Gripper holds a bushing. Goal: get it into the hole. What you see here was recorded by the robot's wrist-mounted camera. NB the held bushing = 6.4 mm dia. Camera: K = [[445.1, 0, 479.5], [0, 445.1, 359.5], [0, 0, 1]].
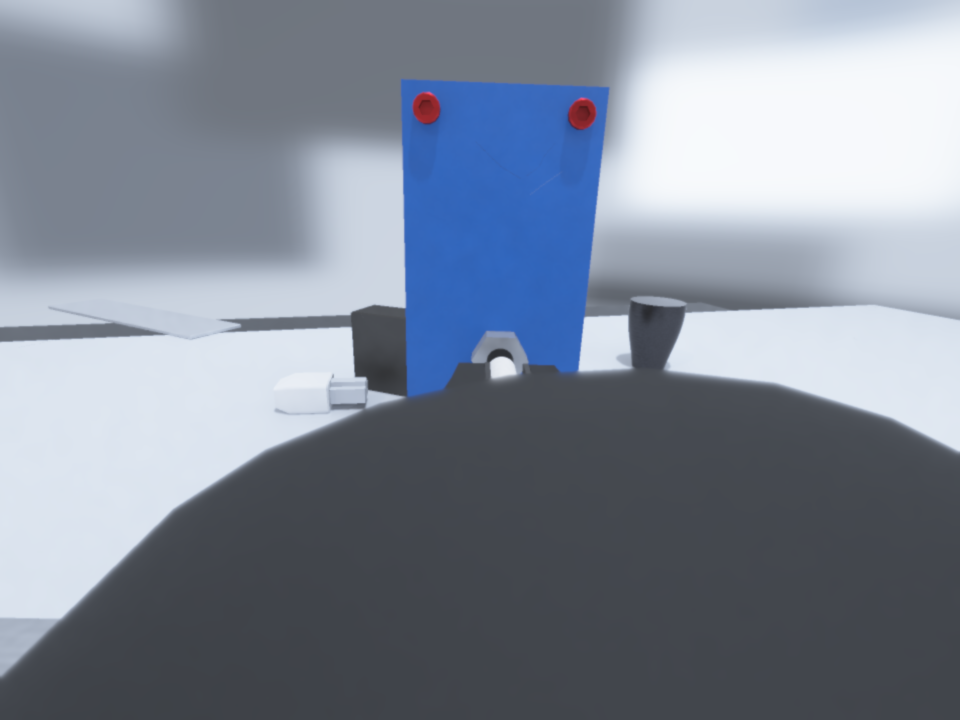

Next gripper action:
It's lined up and straight, so push it straight in.
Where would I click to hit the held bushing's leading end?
(501, 370)
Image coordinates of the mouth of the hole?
(500, 361)
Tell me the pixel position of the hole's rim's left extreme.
(486, 363)
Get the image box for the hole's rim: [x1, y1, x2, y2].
[486, 348, 513, 374]
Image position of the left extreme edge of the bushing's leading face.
(487, 372)
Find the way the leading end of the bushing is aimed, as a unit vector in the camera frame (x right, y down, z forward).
[0.00, -0.31, 0.95]
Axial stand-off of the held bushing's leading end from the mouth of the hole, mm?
6.4 mm
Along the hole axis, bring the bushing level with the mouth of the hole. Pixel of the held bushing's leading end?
(500, 361)
